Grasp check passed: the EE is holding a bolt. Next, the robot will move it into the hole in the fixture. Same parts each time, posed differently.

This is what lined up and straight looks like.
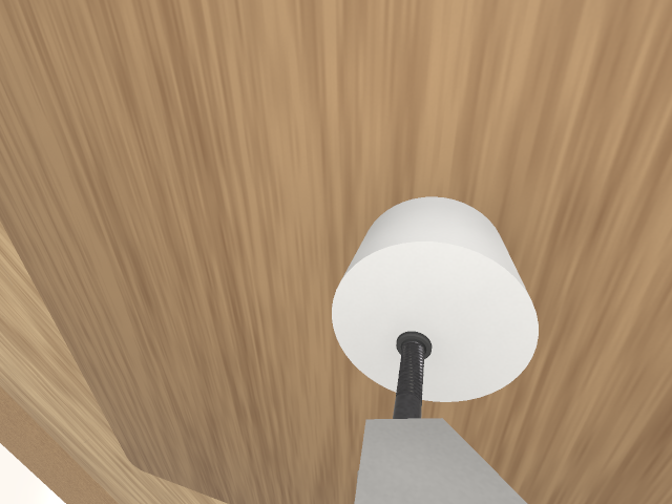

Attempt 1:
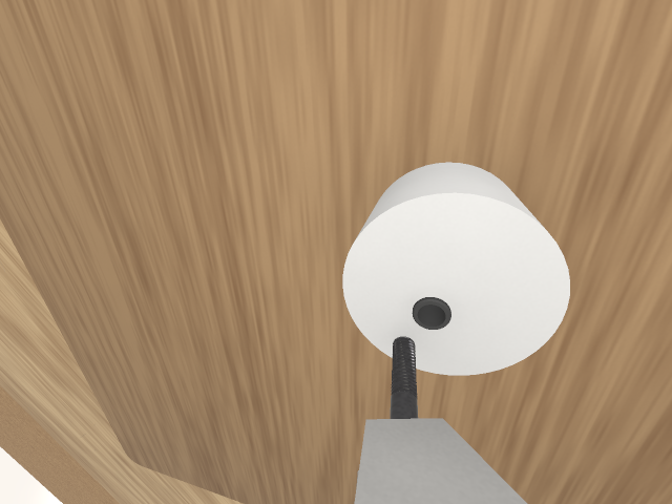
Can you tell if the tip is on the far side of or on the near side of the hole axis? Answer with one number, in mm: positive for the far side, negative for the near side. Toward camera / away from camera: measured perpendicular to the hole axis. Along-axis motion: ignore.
+10
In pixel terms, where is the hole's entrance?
(431, 315)

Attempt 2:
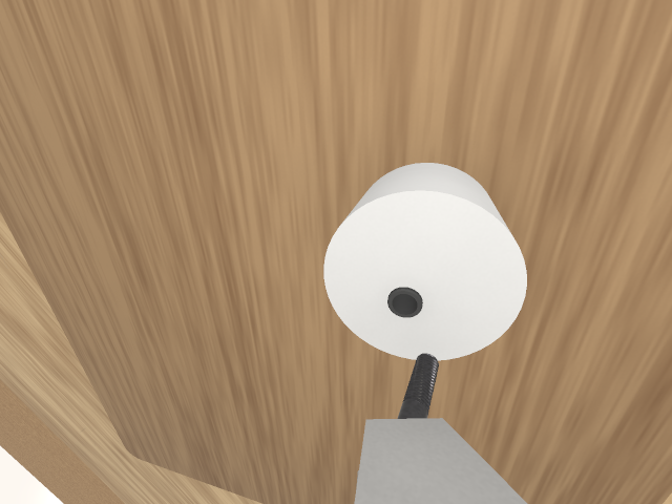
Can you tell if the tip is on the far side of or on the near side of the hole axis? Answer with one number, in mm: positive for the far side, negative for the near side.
+14
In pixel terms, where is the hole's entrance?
(404, 304)

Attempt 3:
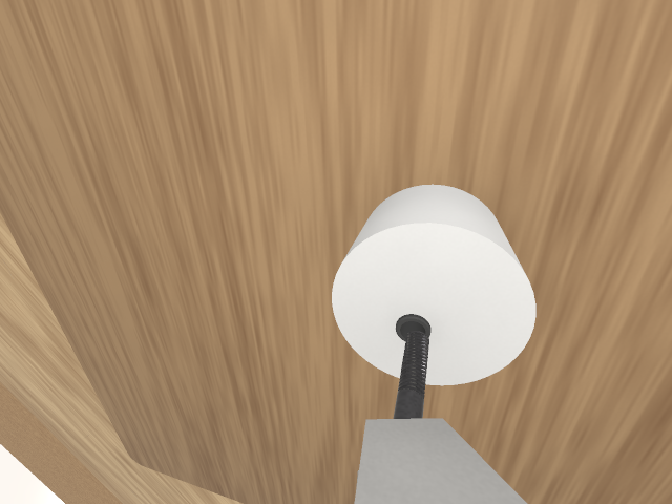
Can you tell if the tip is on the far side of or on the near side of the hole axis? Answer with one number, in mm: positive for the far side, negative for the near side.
-1
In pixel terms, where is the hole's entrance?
(412, 331)

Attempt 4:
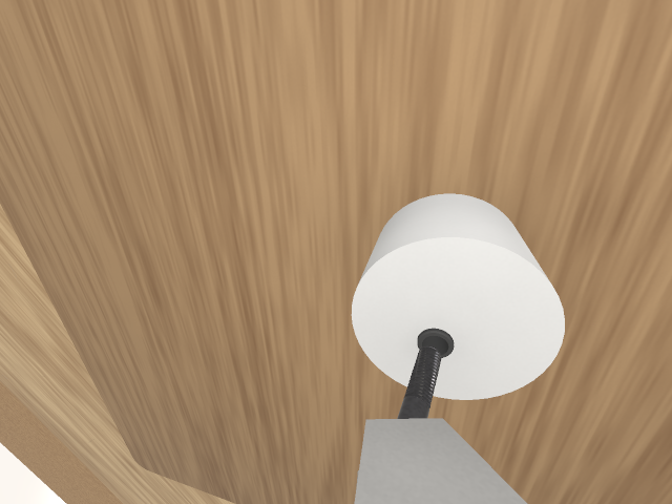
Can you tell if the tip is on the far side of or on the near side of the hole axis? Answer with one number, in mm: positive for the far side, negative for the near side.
+1
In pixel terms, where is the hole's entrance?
(435, 345)

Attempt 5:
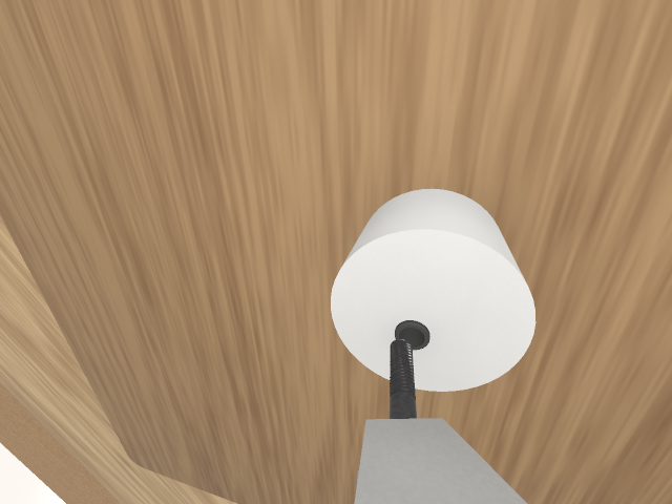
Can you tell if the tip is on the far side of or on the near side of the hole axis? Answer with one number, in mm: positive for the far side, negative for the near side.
+2
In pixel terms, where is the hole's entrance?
(411, 337)
